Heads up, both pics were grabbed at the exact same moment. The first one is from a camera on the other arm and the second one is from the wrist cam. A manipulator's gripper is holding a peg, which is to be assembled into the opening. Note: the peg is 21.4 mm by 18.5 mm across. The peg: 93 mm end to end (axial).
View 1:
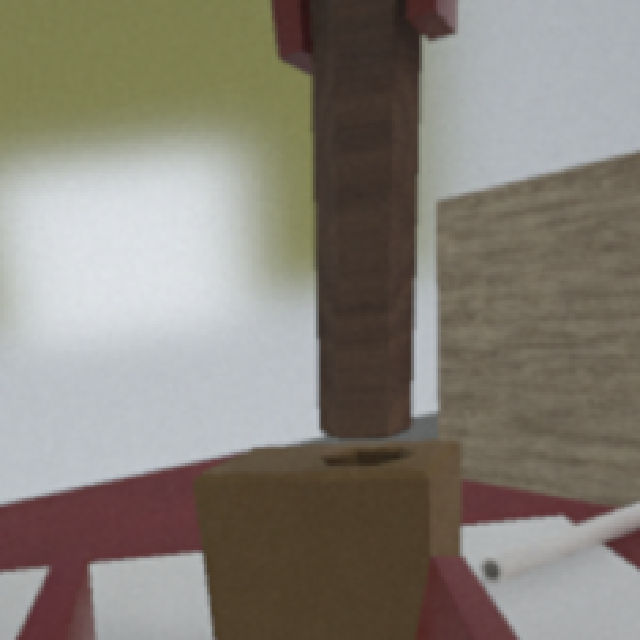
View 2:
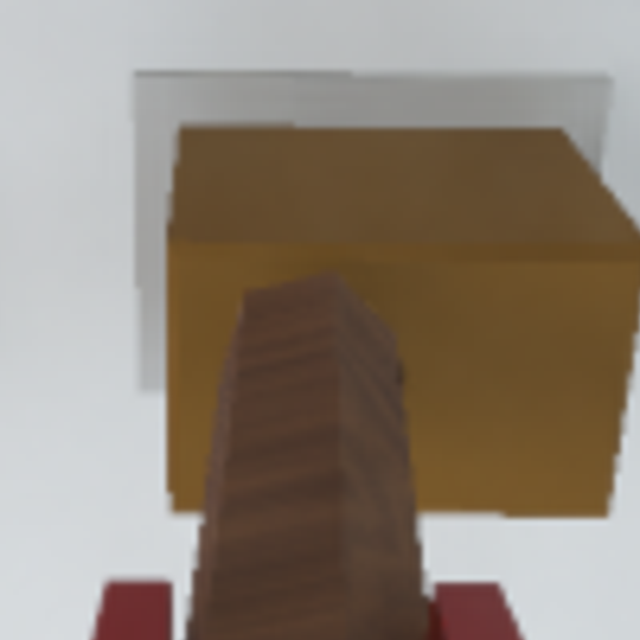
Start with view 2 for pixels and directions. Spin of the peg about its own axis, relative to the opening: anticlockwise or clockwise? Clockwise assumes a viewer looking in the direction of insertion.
anticlockwise

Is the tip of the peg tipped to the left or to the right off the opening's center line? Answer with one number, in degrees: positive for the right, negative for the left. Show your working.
Tip at (307, 351)
50 mm back along its center line: (304, 542)
If it were straight, that would be at (330, 539)
The difference has a component of 26.5 px to the left
At about 10.73 px/mm, that's 26.5 / 10.73 = 2.5 mm
Its back end leans asin(2.5 / 50) = 3° that way, so its tip points to the right
Answer: 3

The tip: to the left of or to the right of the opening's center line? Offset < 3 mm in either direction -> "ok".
ok

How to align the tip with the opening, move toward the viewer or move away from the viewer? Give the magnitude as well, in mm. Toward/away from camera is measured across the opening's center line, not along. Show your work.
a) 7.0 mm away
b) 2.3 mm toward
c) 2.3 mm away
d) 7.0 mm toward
View 2: tip at (307, 351), opening at (318, 384)
View 1: tip at (364, 433), opening at (366, 456)
Let g be the gap along the axis, d the offset away from view 2's camera, and s the offset to the right in view 2
s ≈ -0.8 mm
In view 2 it looks -4.0 mm out along the axis: 0.37 g + 0.93 d + 0.01 s = -4.0
In view 1 it looks 5.3 mm out along the axis: 0.98 g + 0.2 d + 0.03 s = 5.3
Solving: g = 6.9 mm, d = -7.0 mm
Answer: a
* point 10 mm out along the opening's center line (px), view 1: (364, 414)
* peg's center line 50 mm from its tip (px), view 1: (365, 191)
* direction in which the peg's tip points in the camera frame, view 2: [0.07, -0.54, 0.84]
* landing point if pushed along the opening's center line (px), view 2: (304, 332)
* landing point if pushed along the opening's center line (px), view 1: (365, 462)
